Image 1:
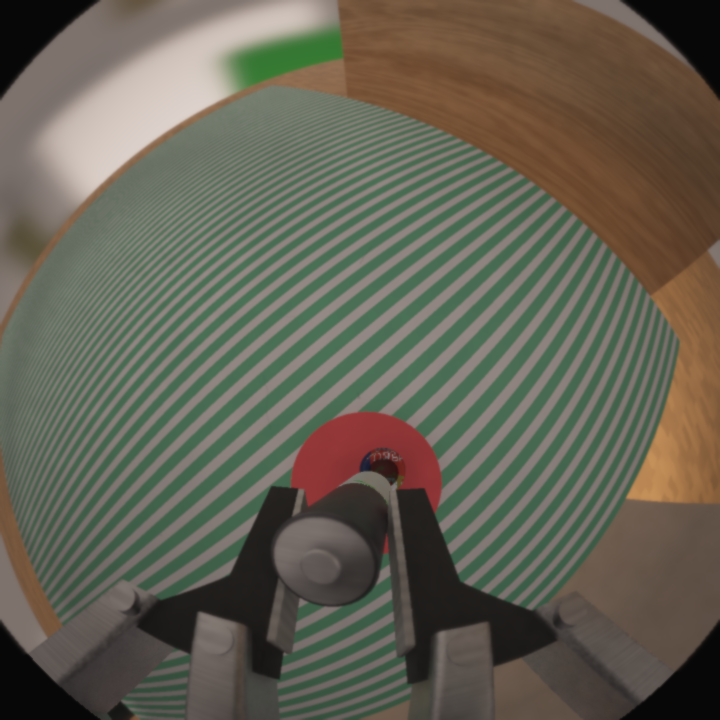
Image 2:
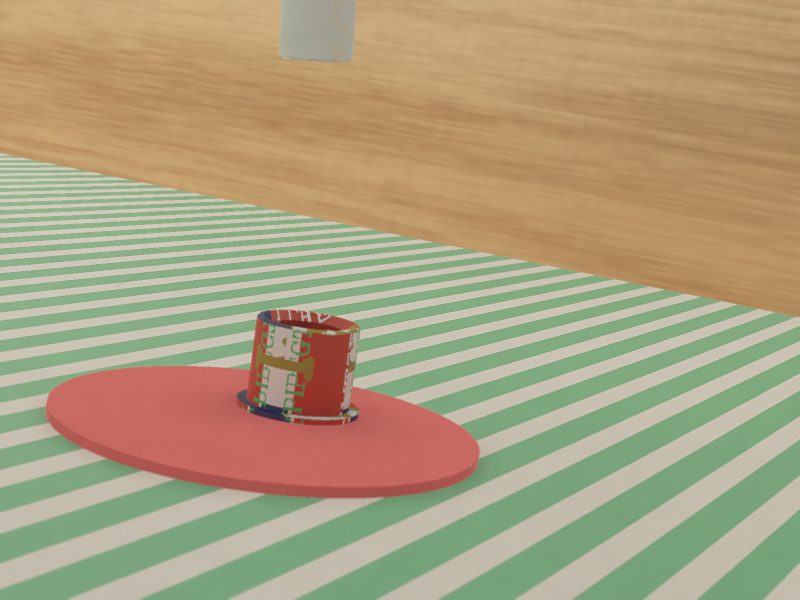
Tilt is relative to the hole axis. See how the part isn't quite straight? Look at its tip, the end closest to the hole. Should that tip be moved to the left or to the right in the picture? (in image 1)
Left
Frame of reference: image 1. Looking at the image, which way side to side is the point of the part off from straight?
Right
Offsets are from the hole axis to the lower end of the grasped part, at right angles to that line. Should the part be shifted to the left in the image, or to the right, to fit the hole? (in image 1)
It should be shifted to the right.
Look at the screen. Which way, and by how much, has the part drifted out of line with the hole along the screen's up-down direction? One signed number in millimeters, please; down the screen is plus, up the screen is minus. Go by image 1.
+1 mm
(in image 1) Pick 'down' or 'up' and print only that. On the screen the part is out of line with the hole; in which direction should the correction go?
up
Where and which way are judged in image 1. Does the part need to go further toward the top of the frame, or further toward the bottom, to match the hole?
Further toward the top
